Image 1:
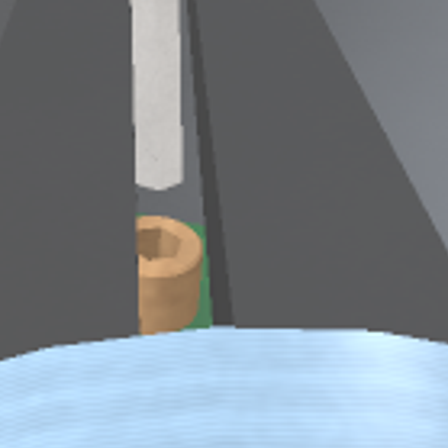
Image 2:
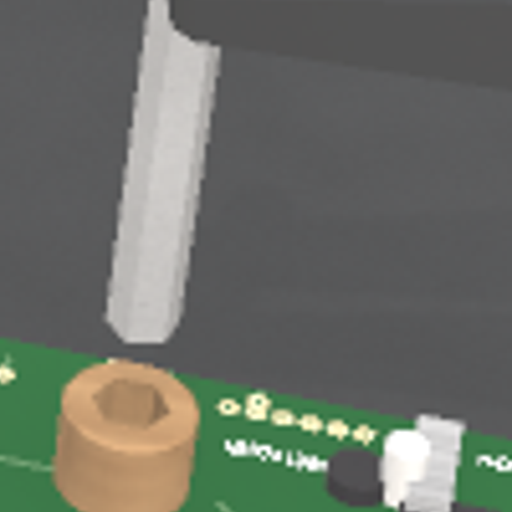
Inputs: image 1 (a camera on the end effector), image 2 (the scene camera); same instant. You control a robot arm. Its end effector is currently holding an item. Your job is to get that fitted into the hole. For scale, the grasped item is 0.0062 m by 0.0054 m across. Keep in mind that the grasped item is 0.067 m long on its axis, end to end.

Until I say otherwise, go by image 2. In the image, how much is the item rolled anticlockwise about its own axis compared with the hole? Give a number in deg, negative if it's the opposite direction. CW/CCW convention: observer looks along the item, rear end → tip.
+14

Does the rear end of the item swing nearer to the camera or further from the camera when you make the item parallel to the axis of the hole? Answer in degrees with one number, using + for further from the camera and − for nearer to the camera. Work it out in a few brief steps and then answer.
If it were straight, the item would be seen about 51° from end-on
It's seen about 45° from end-on
Its rear end leans 51 - 45 = 6° nearer to the camera, so its tip points further from the camera
Answer: +6

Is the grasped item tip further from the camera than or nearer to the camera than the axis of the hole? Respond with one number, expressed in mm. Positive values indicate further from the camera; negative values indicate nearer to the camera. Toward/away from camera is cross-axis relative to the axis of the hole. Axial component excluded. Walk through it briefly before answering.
Image 2: tip at (142, 323), hole at (131, 403)
Image 1: tip at (158, 178), hole at (154, 243)
Let g be the gap along the axis, d the offset away from image 2's camera, and s the offset to the right in image 2
s ≈ 0.0 mm
In image 2 it looks 6.8 mm out along the axis: 0.76 g + 0.65 d = 6.8
In image 1 it looks -0.2 mm across the axis (right is positive): 0.99 d - 0.11 s = -0.2
Solving: g = 9.1 mm, d = -0.2 mm
Answer: -0.2
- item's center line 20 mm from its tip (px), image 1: (155, 25)
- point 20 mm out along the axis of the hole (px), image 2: (156, 220)
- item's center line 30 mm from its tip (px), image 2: (180, 59)
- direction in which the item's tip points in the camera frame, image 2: [-0.01, 0.80, 0.61]
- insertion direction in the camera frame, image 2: [-0.03, 0.85, 0.53]
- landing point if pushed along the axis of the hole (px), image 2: (130, 405)
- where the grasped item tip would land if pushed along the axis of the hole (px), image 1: (153, 243)

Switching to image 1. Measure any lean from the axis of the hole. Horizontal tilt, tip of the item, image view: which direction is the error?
Right
